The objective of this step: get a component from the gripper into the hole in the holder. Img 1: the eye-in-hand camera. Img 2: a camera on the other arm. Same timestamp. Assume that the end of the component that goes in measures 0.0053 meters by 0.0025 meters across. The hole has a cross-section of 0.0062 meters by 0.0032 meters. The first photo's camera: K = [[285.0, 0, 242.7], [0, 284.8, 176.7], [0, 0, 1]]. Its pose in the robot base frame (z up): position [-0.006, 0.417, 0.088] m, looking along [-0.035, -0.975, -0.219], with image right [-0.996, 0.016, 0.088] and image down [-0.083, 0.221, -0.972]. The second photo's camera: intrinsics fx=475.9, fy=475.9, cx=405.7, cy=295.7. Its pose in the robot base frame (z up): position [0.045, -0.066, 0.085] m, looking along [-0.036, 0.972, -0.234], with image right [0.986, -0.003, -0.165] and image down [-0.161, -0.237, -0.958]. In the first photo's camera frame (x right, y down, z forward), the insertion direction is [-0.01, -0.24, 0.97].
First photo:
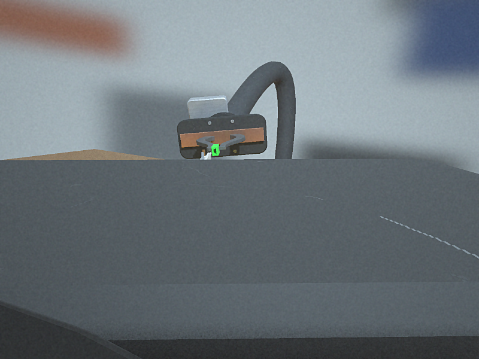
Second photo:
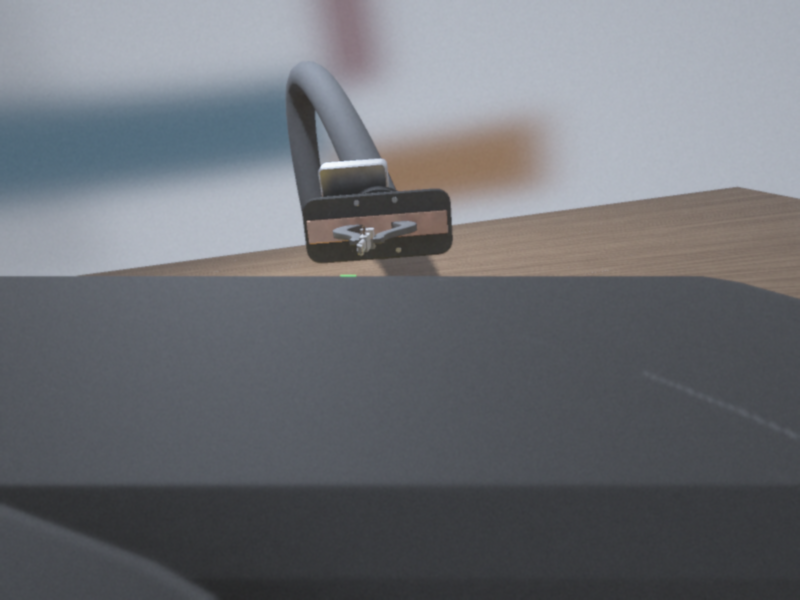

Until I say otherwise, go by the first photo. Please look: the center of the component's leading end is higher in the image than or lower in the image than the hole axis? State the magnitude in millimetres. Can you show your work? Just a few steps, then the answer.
Leading end at (209, 155), hole at (214, 151)
Gap along the axis ≈ 66.1 mm
Pushed straight in, it lands at (216, 144)
Its miss has a component of 6.6 px toward the top of the picture
Scale that way ≈ 0.97 px/mm
Offset = 6.6 / 0.97 = 6.8 mm
Answer: higher, 6.8 mm

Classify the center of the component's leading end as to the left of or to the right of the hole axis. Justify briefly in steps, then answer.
Leading end at (209, 155), hole at (214, 151)
Gap along the axis ≈ 66.1 mm
Pushed straight in, it lands at (216, 144)
Its miss has a component of 1.4 px to the right
Scale that way ≈ 0.97 px/mm
Offset = 1.4 / 0.97 = 1.4 mm
Answer: right

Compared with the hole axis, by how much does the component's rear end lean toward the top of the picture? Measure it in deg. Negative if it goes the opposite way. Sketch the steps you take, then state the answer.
Leading end at (209, 155)
10 mm back along its center line: (208, 157)
If it were straight, that would be at (208, 157)
The difference has a component of 0.1 px toward the bottom of the picture
At about 1.29 px/mm, that's 0.1 / 1.29 = 0.1 mm
Its rear end leans asin(0.1 / 10) = 1° that way, so its leading end points toward the top of the picture
Answer: -1

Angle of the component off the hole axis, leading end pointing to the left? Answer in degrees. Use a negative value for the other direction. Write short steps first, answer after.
Leading end at (209, 155)
10 mm back along its center line: (208, 157)
If it were straight, that would be at (208, 157)
The difference has a component of 0.1 px to the right
At about 1.31 px/mm, that's 0.1 / 1.31 = 0.1 mm
Its rear end leans asin(0.1 / 10) = 1° that way, so its leading end points to the left
Answer: 1

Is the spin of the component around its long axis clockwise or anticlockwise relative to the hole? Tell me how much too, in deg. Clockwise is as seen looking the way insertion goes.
clockwise, 4 degrees
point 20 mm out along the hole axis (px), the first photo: (213, 154)
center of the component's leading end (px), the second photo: (359, 249)
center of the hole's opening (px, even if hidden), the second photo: (348, 286)
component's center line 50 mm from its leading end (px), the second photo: (366, 240)
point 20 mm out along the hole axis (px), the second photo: (354, 277)
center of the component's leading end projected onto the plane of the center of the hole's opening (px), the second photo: (343, 270)

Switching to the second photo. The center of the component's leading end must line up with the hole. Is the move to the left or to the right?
right

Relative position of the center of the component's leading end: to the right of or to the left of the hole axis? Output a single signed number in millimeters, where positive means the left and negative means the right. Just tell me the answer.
1.9

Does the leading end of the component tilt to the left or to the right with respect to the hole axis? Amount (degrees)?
0 degrees
